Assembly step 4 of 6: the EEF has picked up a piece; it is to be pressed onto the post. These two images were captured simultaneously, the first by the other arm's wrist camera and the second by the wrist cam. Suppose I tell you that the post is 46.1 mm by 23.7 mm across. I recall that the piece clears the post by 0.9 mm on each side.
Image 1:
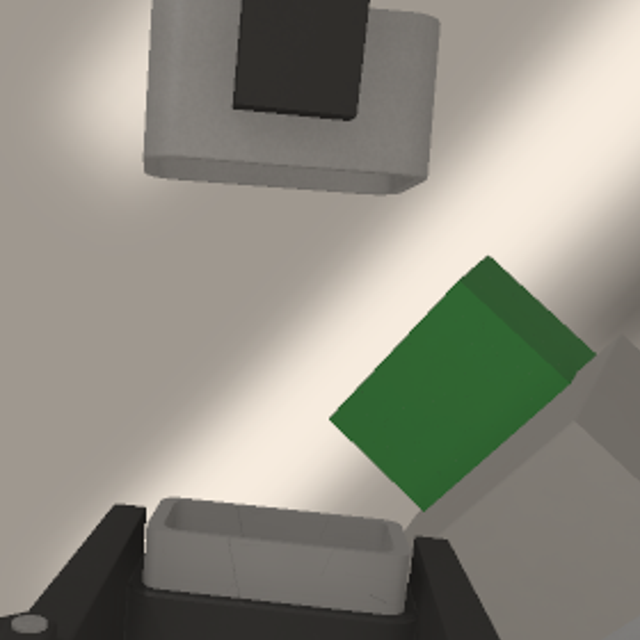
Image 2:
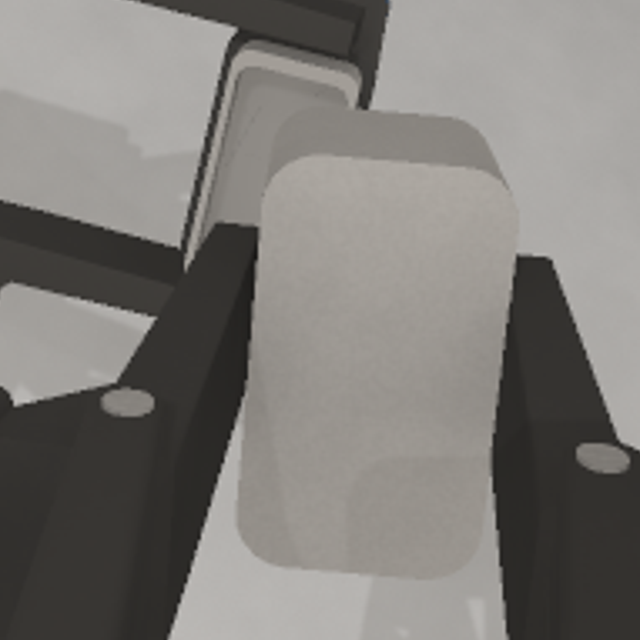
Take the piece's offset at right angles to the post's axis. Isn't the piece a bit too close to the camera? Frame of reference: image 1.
No

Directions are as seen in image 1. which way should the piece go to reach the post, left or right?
right

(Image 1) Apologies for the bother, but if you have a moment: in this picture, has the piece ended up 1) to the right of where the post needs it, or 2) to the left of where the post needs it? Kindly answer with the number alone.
2

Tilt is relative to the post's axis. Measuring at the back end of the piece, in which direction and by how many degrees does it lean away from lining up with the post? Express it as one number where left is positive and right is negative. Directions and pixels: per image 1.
+2°

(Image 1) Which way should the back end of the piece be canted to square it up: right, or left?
It should be canted right.

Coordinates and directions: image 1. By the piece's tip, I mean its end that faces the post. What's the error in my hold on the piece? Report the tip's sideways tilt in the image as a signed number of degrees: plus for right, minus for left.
2°

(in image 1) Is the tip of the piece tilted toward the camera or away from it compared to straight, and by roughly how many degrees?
Toward the camera, 4°
